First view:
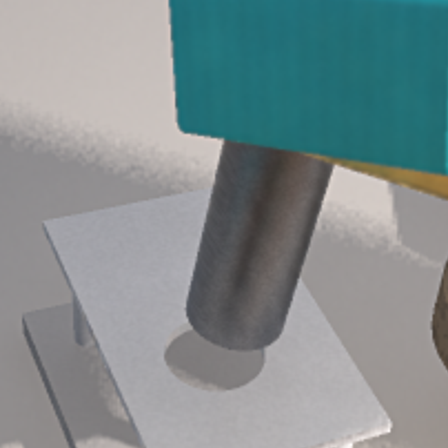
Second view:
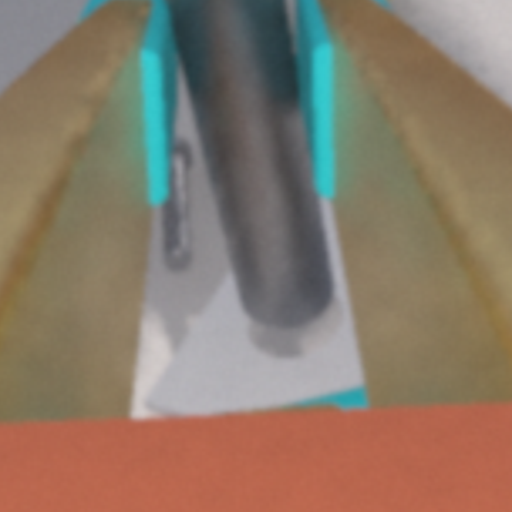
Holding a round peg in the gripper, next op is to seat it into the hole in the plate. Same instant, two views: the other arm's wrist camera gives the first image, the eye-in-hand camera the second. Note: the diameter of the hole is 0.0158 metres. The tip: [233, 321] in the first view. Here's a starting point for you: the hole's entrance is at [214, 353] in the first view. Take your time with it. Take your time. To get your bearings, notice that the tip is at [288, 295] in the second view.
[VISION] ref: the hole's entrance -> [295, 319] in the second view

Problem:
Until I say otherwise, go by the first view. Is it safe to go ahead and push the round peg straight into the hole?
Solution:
No. Tilt the round peg's rear end 7° left, pivoting on its tip. Move the round peg 2 mm left and 1 mm away from the camera. Then guide it straight in.
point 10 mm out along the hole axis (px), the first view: [218, 306]
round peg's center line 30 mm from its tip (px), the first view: [276, 160]
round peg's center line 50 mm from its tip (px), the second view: [236, 49]
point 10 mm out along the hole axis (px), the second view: [280, 276]
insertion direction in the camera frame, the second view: [0.25, 0.81, 0.54]
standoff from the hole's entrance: 8 mm
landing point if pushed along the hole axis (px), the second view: [299, 330]
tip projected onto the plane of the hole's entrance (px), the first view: [230, 358]

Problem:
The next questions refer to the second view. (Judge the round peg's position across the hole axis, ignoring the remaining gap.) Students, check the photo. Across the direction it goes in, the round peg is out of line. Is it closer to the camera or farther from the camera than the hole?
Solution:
Closer

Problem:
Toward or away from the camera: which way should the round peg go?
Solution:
Away from the camera

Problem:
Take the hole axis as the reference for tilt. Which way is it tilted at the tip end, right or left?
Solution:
left

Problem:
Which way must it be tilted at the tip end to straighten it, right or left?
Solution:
right
